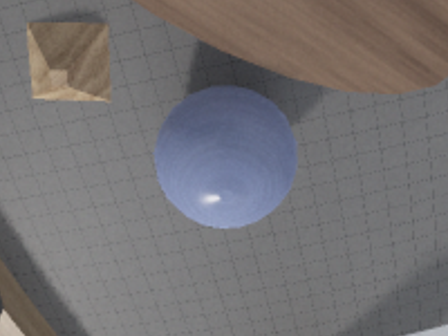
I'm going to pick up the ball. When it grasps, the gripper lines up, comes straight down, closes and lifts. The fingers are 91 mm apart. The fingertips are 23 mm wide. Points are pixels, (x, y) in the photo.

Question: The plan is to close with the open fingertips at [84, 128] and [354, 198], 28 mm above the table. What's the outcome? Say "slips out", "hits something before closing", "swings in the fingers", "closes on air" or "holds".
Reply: holds
